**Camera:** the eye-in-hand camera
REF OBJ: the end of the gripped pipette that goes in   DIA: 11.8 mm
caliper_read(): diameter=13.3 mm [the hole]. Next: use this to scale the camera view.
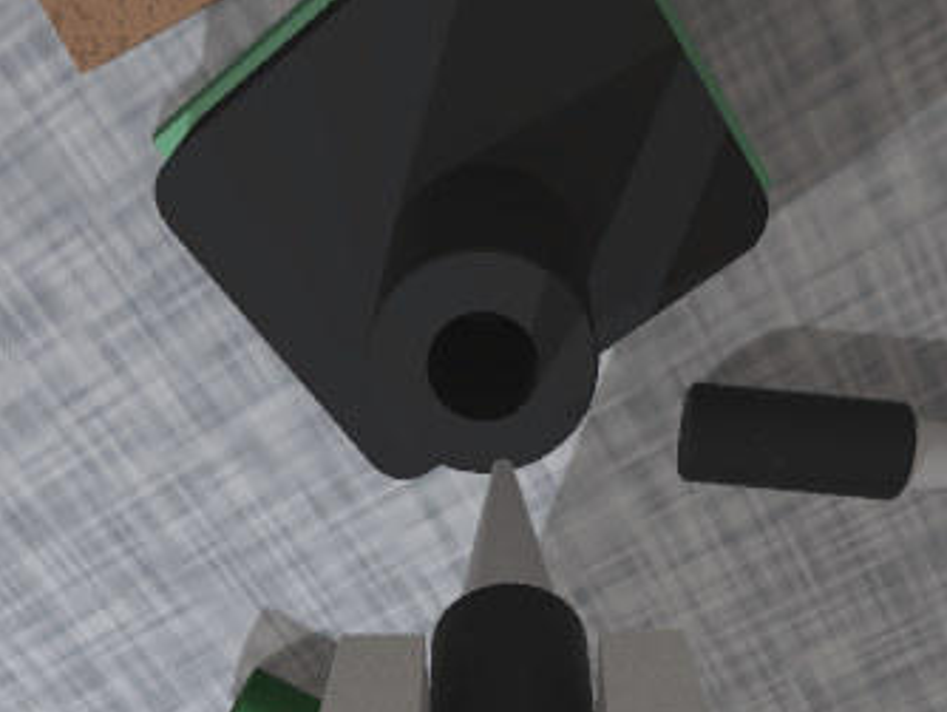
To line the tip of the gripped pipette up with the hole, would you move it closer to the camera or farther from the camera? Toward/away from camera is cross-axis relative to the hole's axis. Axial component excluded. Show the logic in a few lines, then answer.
Leading end at [502, 467], hole at [483, 367]
Gap along the axis ≈ 6.5 mm
Pushed straight in, it lands at [502, 444]
Its miss has a component of 76.1 px farther from the camera
Scale that way ≈ 7.97 px/mm
Offset = 76.1 / 7.97 = 9.5 mm
Answer: closer

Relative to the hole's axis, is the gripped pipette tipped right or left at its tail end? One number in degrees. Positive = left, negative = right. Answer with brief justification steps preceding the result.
Leading end at [502, 467]
30 mm back along its center line: [508, 620]
If it were straight, that would be at [503, 599]
The difference has a component of 5.2 px right
At about 9.89 px/mm, that's 5.2 / 9.89 = 0.5 mm
Its tail end leans asin(0.5 / 30) = 1° that way, so its leading end points left
Answer: -1

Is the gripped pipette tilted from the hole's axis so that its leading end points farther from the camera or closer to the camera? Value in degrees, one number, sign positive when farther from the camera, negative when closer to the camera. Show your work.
If it were straight, the gripped pipette would be seen about 25° from end-on
It's seen about 30° from end-on
Its tail end leans 30 - 25 = 5° farther from the camera, so its leading end points closer to the camera
Answer: -5

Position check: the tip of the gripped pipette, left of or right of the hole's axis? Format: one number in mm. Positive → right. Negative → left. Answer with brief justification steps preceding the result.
Leading end at [502, 467], hole at [483, 367]
Gap along the axis ≈ 6.5 mm
Pushed straight in, it lands at [502, 444]
Its miss has a component of 20.1 px right
Scale that way ≈ 8.36 px/mm
Offset = 20.1 / 8.36 = 2.4 mm
Answer: 2.4

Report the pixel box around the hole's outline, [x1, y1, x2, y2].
[426, 311, 539, 421]

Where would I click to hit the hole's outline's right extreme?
[539, 368]

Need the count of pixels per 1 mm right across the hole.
8.5

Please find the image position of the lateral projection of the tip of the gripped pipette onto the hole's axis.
[482, 389]
